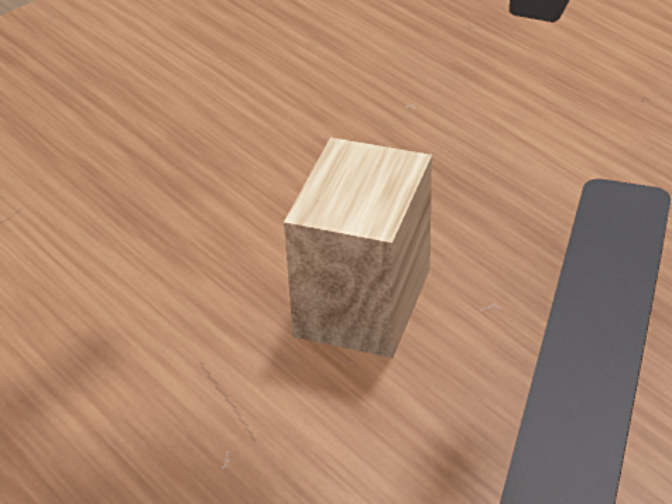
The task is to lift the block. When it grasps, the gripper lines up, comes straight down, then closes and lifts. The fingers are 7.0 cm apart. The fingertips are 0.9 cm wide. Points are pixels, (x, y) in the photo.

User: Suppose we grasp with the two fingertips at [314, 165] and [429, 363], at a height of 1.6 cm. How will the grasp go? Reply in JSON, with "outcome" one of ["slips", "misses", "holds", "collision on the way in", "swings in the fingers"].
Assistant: {"outcome": "holds"}
